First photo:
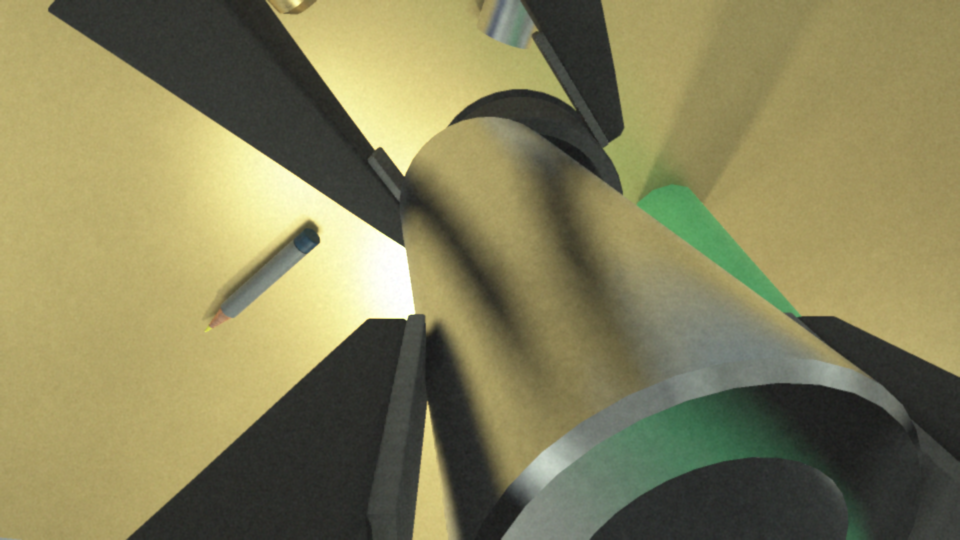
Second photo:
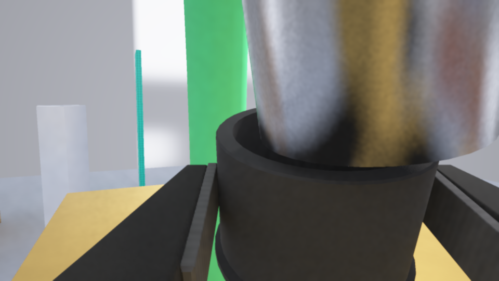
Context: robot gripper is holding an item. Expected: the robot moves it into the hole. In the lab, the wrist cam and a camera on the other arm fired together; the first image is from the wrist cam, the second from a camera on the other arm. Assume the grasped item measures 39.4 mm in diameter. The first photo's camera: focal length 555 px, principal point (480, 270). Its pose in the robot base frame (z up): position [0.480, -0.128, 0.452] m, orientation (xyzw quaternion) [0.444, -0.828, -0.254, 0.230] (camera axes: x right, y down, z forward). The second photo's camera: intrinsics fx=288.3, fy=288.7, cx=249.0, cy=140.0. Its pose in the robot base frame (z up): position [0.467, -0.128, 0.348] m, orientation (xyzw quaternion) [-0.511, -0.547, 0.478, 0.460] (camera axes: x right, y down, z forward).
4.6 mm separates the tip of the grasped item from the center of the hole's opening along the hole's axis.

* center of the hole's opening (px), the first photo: (526, 215)
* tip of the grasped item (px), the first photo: (485, 204)
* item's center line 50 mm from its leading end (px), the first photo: (547, 308)
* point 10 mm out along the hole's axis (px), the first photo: (531, 231)
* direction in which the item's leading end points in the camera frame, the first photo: [-0.18, -0.42, 0.89]
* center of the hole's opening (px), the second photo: (319, 129)
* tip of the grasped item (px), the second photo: (363, 124)
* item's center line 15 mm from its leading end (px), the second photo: (361, 41)
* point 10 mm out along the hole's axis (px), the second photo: (324, 85)
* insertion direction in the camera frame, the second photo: [0.00, 0.93, 0.38]
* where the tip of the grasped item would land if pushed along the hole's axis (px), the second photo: (359, 146)
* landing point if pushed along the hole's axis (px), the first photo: (485, 197)
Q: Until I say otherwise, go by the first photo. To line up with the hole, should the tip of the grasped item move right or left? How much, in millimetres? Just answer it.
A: right, 9.1 mm
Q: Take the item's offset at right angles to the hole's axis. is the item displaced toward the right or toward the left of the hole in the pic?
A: toward the left
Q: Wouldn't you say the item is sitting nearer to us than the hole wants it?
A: Yes
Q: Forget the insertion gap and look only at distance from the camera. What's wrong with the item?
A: Too close to the camera.
